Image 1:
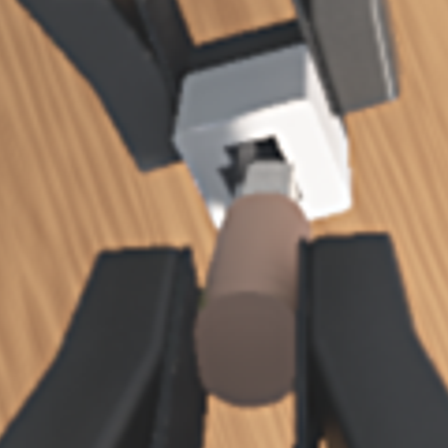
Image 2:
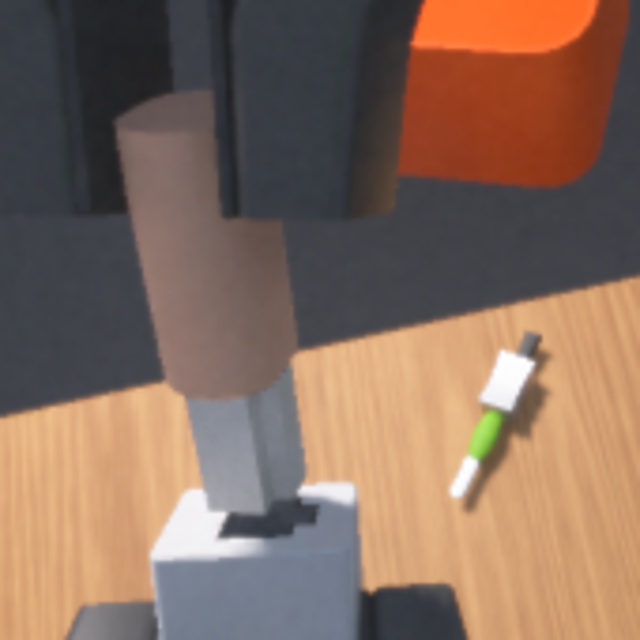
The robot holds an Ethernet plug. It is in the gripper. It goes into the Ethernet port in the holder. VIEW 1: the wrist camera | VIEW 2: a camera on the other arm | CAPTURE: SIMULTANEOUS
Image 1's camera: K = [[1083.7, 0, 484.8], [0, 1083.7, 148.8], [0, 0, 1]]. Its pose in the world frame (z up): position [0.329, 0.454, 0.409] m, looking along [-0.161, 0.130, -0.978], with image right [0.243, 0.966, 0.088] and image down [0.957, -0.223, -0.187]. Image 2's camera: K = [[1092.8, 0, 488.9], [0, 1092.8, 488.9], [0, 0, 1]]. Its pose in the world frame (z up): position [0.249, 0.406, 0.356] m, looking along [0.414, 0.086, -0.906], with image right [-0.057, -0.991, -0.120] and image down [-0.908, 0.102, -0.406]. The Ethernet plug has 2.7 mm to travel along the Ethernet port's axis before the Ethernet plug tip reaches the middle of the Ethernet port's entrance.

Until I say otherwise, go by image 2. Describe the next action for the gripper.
Swing the Ethernet plug's back end 4° to the right and 13° further from the camera, pivoting on its tip. Roll it 14° anticlockwise, as seen from its back end. Move the Ethernet plug 3 mm nearer to the camera. Then slide it straight in.
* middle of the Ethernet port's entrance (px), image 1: (264, 173)
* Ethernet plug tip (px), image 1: (276, 197)
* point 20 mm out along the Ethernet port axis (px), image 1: (259, 263)
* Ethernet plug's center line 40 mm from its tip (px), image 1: (250, 344)
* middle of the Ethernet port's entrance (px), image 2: (261, 516)
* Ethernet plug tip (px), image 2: (254, 486)
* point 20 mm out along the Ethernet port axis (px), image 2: (245, 339)
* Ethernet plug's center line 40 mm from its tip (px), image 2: (193, 126)
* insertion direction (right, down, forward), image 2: [0.01, 0.94, 0.33]
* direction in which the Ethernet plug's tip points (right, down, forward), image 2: [0.03, 0.84, 0.54]
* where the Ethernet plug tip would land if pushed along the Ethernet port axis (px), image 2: (256, 507)
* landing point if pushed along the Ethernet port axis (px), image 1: (276, 186)

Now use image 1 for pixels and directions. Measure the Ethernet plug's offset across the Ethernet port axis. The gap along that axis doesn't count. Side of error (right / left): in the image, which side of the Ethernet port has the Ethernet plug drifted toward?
Right

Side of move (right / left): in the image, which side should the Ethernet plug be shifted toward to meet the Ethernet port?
Left

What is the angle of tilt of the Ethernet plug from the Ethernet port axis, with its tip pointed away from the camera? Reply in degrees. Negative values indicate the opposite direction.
13

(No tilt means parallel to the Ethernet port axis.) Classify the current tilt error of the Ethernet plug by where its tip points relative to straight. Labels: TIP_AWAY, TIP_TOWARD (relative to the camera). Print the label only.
TIP_AWAY
